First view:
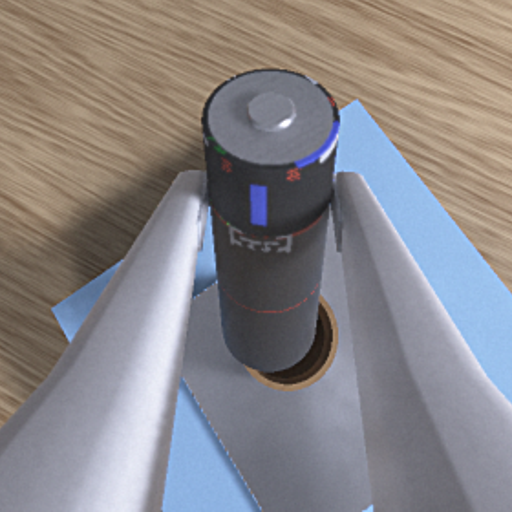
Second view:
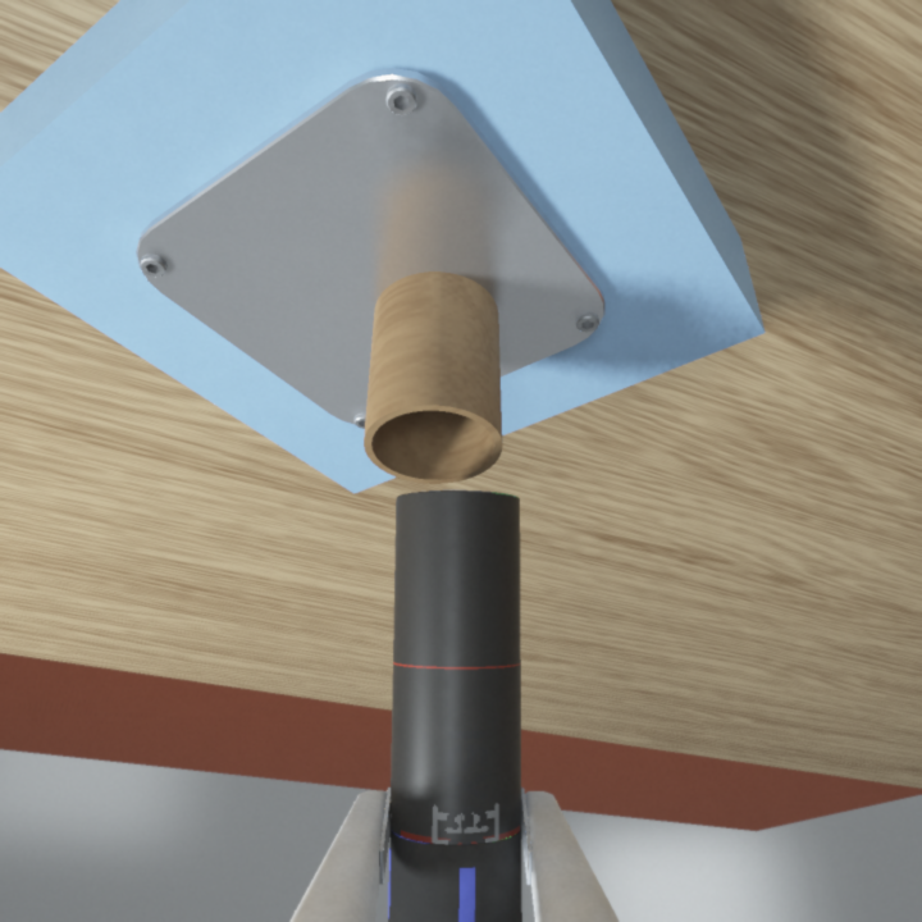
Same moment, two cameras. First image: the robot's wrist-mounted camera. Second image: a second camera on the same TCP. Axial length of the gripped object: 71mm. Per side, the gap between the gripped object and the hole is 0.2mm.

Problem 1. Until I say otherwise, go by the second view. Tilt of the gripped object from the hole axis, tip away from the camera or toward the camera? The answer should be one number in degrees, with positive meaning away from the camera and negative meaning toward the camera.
-24
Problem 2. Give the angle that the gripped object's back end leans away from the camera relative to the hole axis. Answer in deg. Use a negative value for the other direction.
24
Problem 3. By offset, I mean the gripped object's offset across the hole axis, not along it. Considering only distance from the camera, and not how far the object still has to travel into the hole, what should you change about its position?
Move it closer to the camera
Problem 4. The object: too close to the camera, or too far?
Too far
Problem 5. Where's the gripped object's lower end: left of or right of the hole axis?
Right
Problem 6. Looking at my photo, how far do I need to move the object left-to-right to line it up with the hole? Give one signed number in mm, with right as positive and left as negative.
-4.4 mm
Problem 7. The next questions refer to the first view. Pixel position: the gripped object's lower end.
[268, 325]
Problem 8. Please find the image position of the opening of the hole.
[287, 334]
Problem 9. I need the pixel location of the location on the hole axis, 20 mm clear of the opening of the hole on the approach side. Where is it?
[289, 334]
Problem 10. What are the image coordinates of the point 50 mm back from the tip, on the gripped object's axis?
[270, 192]
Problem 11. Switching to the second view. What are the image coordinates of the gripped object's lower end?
[458, 496]
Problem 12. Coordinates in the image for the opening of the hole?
[433, 447]
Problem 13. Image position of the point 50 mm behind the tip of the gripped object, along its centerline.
[456, 806]
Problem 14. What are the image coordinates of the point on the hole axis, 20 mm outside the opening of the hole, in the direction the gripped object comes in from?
[430, 550]
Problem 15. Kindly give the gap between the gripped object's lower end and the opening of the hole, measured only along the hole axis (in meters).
0.0088 m
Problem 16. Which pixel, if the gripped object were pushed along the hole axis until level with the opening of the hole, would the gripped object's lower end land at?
[458, 453]
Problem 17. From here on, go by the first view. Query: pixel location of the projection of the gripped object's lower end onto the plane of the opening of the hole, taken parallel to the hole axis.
[268, 325]
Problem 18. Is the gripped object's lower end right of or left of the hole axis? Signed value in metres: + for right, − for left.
-0.0044
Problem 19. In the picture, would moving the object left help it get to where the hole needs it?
No
